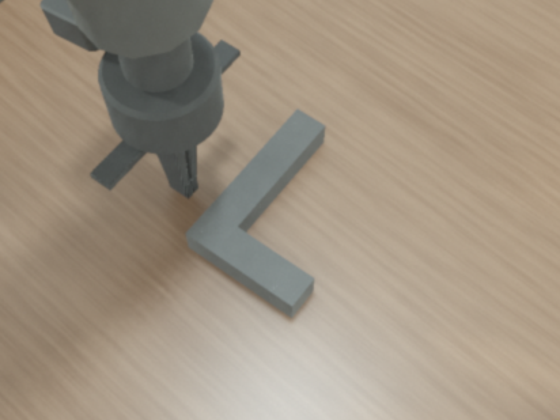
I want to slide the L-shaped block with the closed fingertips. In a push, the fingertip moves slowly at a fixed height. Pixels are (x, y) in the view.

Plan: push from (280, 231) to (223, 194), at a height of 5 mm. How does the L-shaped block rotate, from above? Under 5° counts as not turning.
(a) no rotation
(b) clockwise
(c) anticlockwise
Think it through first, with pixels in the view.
In the view, it goes mostly left.
The center of mass is at (260, 213).
The push's line passes through the center of mass.
Pushing left, through the center of mass, slides it with almost no turn.
Answer: a
